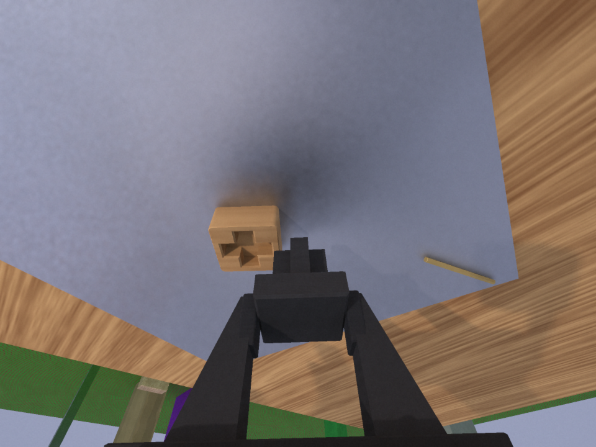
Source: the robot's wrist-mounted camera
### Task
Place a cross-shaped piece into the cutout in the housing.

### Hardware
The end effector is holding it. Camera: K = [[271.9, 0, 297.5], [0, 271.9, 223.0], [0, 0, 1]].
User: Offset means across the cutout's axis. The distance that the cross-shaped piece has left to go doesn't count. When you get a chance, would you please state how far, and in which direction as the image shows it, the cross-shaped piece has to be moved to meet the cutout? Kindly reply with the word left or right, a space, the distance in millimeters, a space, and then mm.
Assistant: left 25.6 mm
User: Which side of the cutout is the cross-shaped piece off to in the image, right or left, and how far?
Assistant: Right, 25.6 mm
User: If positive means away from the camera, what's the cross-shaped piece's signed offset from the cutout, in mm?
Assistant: -5.2 mm
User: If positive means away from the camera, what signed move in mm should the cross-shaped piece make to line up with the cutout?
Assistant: +5.2 mm
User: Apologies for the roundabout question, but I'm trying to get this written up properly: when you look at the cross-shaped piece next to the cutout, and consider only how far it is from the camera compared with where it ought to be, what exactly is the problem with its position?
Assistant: It's too close to the camera
